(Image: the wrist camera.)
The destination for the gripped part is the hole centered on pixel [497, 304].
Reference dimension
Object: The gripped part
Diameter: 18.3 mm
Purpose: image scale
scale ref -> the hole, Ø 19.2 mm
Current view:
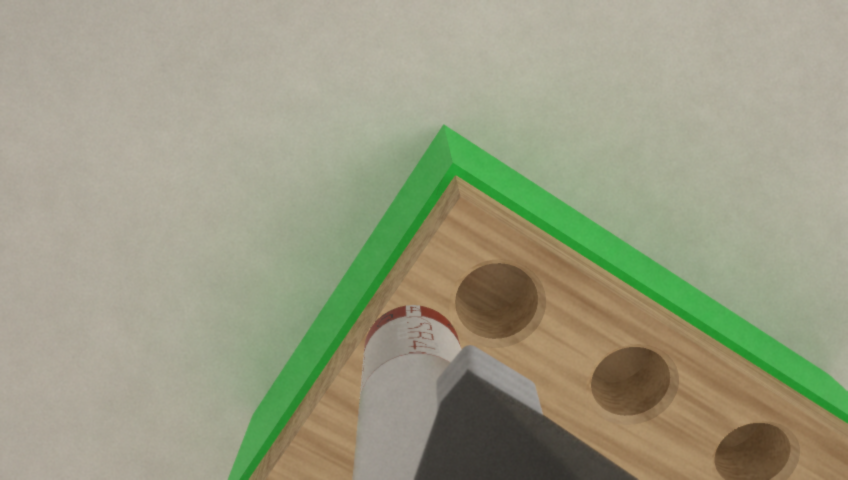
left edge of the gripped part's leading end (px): (364, 356)
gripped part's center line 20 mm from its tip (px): (416, 399)
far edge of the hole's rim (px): (501, 341)
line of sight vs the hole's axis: 26°
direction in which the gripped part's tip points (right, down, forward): [-0.05, -0.25, 0.97]
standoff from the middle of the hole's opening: 25.5 mm
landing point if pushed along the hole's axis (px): (412, 294)
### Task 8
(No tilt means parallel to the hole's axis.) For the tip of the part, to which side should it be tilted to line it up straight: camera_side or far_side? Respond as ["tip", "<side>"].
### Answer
["tip", "camera_side"]
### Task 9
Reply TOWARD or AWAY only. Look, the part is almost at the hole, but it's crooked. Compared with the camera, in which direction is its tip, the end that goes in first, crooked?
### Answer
AWAY
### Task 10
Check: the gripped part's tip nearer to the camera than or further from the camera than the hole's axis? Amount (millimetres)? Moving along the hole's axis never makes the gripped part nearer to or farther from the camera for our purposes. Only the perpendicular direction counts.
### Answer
5.4 mm nearer
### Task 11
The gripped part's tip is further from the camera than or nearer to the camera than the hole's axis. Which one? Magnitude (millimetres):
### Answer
5.4 mm nearer
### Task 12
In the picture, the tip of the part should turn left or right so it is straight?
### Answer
right
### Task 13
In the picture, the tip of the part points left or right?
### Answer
left
